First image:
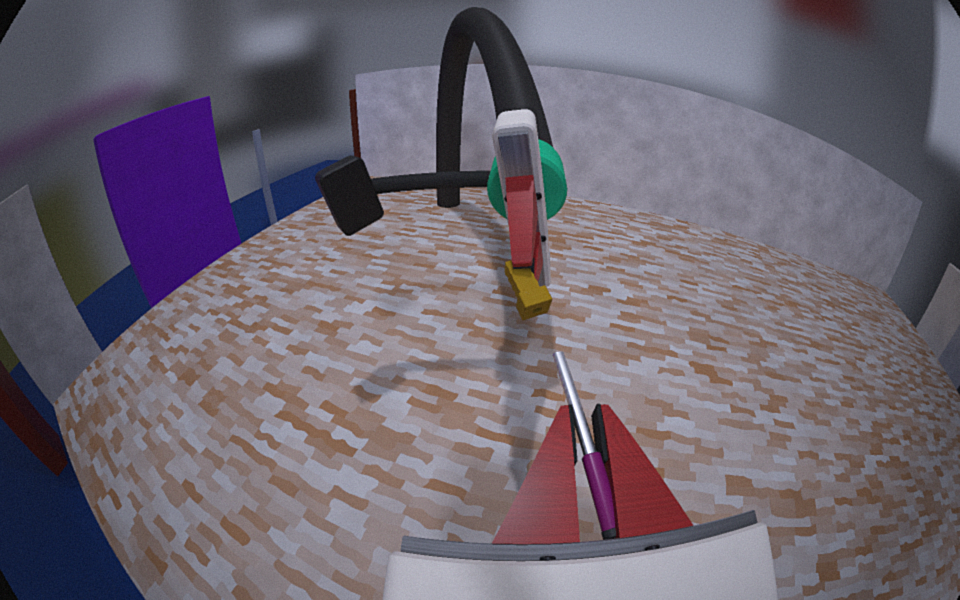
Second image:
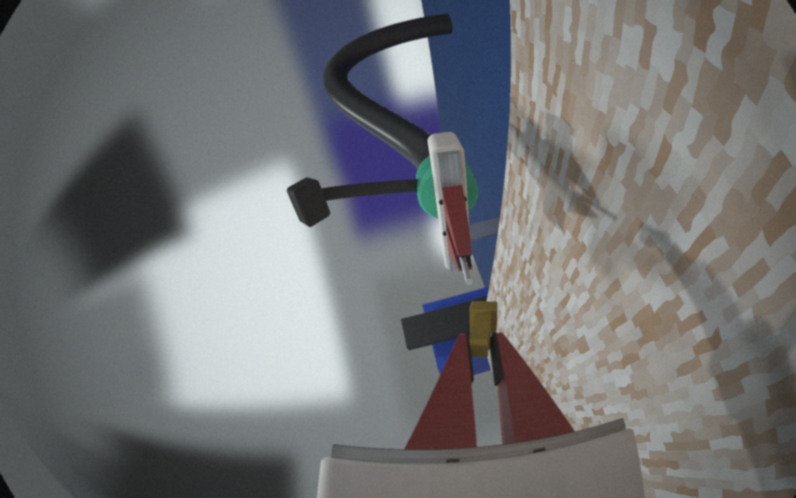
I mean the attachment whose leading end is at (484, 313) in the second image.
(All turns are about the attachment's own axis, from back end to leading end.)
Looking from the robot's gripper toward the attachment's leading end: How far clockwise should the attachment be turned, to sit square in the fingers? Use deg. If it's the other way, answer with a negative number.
7.1

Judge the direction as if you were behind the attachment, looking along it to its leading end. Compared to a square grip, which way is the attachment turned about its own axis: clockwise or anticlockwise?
Anticlockwise

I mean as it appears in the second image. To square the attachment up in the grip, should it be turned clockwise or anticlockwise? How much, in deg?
7.1° clockwise

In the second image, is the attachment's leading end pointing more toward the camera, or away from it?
Away
